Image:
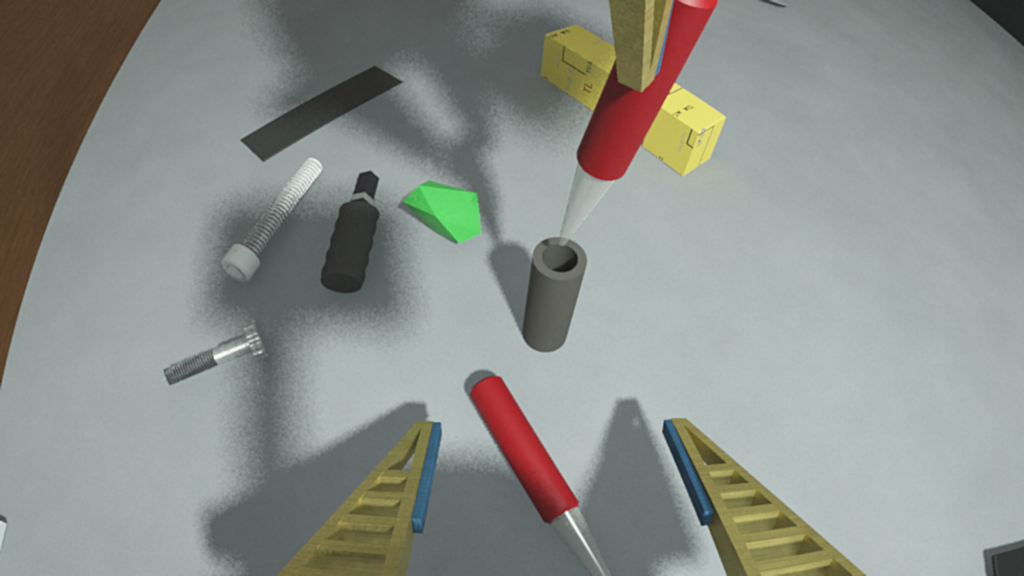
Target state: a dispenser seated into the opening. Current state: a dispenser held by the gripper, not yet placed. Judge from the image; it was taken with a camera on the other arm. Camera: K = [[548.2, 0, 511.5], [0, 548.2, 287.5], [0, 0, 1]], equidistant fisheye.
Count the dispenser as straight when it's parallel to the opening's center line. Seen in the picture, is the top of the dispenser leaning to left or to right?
right
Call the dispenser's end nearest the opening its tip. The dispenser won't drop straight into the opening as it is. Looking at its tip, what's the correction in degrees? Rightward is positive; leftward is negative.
+9°
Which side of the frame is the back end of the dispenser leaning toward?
Right
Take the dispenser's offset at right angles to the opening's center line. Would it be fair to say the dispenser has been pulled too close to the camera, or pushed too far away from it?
pulled
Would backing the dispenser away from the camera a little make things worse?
No
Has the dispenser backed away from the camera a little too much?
No
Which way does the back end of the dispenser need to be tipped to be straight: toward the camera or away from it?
The back end needs to be tipped away from the camera.
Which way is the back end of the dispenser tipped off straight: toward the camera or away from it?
The back end is tipped toward the camera.
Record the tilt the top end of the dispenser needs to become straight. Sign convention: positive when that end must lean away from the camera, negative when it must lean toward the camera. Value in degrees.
7°
